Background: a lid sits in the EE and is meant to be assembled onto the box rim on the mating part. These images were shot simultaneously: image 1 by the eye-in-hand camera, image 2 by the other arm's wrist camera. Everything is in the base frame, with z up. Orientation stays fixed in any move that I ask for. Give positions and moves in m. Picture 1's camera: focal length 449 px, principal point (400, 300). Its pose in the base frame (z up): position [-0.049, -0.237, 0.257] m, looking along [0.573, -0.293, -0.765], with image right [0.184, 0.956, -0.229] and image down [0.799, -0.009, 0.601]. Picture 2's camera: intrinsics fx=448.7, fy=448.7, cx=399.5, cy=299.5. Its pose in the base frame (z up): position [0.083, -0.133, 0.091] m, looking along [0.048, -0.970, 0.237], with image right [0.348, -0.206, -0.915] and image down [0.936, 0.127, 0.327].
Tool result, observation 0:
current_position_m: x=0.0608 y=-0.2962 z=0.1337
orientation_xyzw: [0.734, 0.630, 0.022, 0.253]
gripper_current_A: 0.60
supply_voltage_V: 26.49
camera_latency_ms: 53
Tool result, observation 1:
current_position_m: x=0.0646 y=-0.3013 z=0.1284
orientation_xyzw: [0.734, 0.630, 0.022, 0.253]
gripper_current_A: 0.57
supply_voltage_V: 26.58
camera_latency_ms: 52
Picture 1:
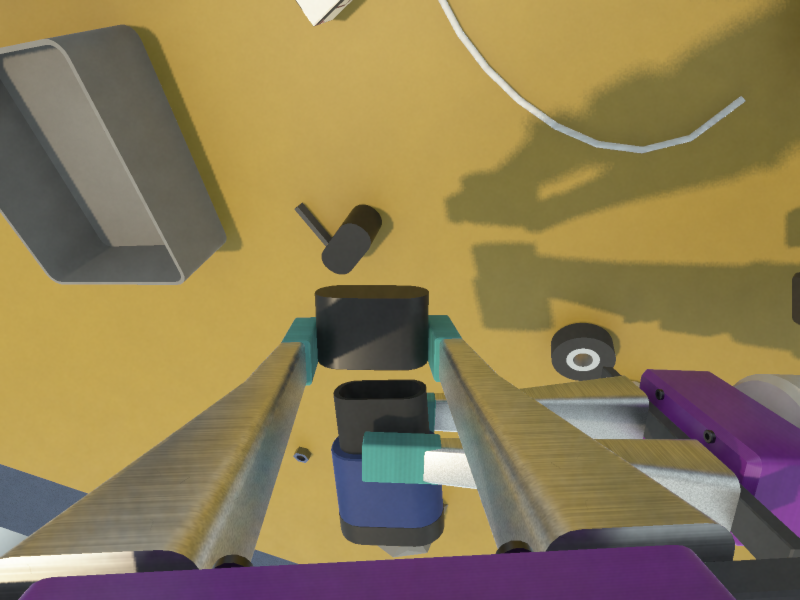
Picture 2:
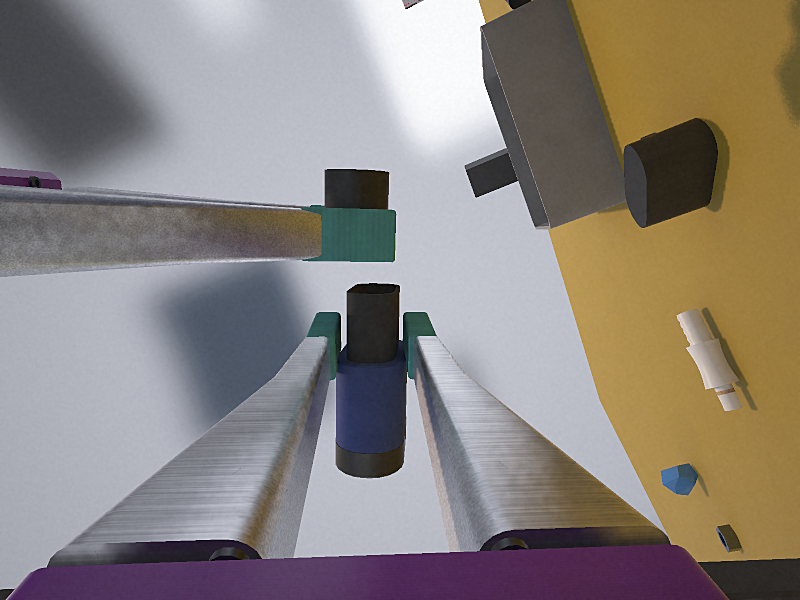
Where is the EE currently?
x=0.0646 y=-0.3013 z=0.1284
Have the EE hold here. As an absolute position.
x=0.0646 y=-0.3013 z=0.1284
